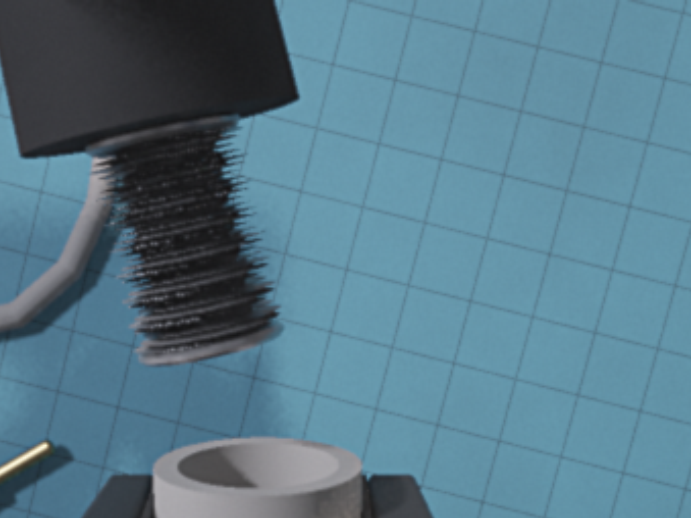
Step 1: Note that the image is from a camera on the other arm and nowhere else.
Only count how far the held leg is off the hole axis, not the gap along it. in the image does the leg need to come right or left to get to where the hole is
right
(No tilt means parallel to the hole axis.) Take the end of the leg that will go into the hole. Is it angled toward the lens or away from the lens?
Toward the lens
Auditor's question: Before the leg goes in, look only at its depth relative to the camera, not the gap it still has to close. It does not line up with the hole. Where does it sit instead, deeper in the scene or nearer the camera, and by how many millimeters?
Deeper in the scene, 1 mm
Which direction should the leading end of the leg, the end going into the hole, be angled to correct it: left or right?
left
